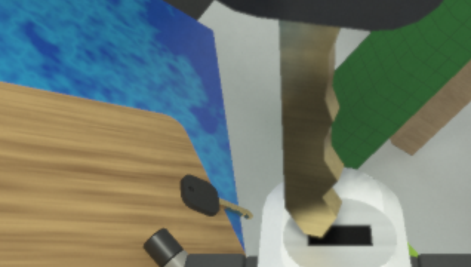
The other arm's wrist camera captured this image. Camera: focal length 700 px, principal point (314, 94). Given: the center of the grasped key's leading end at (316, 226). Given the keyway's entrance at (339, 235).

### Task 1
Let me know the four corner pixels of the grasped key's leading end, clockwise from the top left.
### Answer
(310, 217), (327, 220), (321, 236), (304, 233)

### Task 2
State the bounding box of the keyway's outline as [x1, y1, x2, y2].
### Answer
[307, 224, 373, 246]

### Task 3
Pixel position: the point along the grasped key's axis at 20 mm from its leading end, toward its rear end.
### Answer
(316, 60)

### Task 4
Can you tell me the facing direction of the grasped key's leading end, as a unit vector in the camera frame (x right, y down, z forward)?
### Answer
[0.00, 0.85, 0.53]

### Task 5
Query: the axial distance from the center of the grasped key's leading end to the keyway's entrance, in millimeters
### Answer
1.2 mm

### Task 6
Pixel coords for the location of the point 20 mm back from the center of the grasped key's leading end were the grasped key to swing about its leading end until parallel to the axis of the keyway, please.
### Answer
(316, 60)

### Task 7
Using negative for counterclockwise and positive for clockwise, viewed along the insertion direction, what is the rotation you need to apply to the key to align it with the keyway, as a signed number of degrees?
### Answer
-15°
